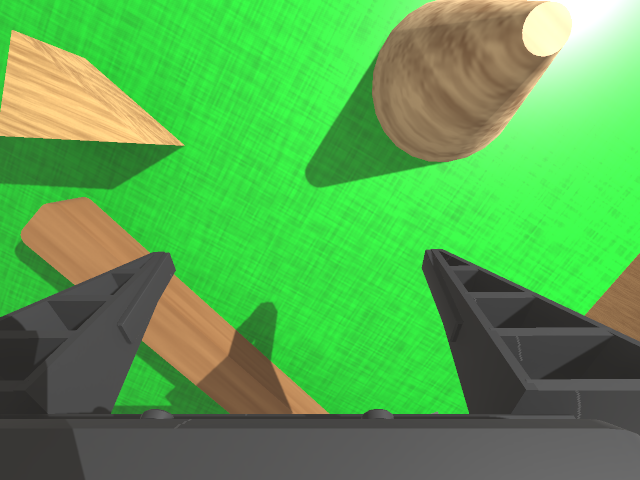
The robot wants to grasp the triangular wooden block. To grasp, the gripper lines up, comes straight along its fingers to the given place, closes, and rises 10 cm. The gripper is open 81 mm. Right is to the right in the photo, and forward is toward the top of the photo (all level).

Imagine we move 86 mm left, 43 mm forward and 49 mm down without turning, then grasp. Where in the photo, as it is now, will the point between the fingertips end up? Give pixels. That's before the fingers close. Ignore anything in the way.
(109, 129)

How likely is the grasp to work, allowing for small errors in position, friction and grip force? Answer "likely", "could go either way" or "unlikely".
likely
